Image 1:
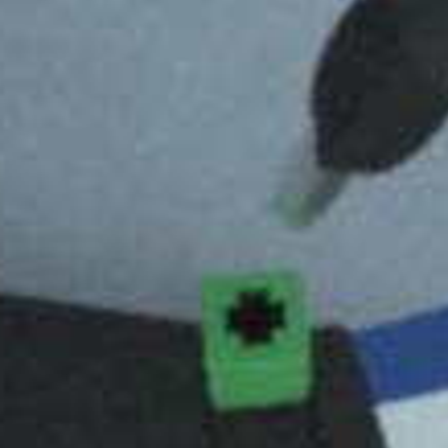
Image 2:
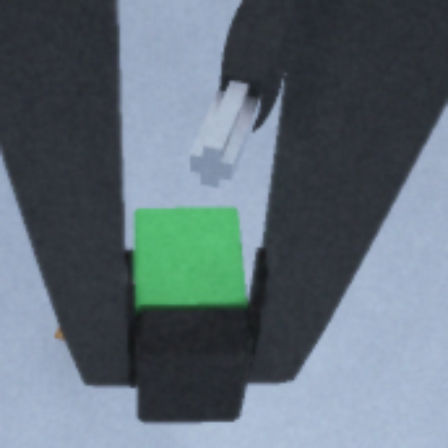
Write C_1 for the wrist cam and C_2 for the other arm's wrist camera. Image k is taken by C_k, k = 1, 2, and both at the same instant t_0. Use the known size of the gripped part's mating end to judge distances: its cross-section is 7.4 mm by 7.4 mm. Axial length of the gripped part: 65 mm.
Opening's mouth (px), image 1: (255, 317)
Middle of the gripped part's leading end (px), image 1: (291, 203)
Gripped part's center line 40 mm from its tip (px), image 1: (434, 15)
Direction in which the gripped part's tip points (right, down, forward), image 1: [-0.47, 0.44, 0.77]
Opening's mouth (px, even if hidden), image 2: (183, 247)
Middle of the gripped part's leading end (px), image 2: (210, 167)
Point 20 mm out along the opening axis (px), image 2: (178, 151)
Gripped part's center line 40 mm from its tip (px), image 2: (273, 19)
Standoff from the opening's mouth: 23 mm
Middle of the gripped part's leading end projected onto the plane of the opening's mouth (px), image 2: (219, 274)
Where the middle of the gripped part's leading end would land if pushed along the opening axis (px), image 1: (291, 279)

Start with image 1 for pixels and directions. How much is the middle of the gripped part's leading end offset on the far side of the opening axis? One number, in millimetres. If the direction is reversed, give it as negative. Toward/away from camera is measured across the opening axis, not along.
+6

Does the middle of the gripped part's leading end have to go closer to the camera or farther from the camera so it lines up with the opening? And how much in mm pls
Closer, 6 mm

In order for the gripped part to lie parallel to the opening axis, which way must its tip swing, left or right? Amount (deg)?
Right, 20°

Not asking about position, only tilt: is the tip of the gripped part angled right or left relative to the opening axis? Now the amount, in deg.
Left, 20°

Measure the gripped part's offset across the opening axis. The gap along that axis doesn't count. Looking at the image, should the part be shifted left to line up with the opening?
Yes

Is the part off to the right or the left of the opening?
It's off to the right.
